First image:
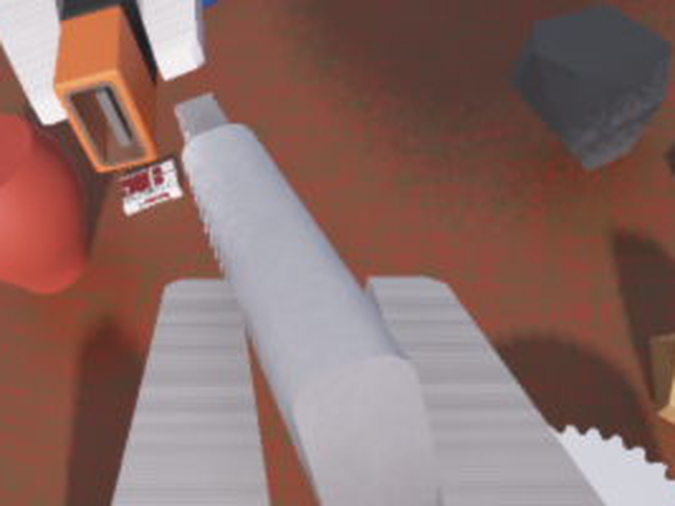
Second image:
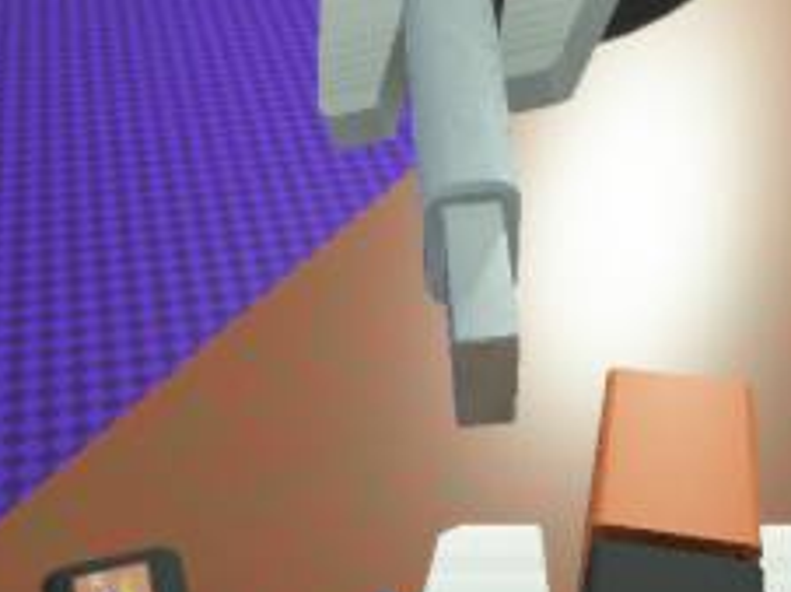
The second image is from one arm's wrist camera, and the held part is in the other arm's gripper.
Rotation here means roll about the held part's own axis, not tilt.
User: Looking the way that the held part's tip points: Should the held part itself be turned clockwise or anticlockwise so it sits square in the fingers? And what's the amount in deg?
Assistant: 18° clockwise

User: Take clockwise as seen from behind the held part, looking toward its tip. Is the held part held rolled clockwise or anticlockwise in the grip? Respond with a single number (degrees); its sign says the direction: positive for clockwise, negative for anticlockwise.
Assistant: -18

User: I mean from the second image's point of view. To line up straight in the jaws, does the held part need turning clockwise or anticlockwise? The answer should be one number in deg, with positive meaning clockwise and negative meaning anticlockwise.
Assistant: -18
